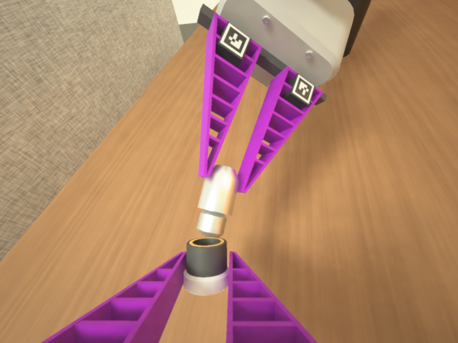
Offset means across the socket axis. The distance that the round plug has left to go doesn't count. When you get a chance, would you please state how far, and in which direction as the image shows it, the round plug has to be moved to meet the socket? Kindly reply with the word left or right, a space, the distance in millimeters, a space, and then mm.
left 1.3 mm
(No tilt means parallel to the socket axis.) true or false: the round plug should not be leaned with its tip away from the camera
false
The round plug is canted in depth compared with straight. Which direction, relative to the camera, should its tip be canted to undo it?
Away from the camera
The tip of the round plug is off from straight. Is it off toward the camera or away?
toward
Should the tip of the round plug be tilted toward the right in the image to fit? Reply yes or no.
yes
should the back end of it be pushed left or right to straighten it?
left
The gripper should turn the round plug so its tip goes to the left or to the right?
So the tip goes to the right.
